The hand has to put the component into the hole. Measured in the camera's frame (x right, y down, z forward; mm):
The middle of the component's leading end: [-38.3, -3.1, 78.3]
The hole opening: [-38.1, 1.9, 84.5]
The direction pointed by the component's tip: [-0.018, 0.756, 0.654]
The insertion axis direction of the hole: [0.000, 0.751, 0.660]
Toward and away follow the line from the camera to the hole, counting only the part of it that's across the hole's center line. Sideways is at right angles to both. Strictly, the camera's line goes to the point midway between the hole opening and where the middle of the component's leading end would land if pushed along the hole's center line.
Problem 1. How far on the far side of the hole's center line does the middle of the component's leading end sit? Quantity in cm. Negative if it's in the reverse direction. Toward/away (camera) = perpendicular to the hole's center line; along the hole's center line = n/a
-0.11

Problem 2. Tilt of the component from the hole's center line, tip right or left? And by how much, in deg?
left, 1 degree

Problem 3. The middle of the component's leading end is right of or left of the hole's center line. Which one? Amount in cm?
left, 0.09 cm
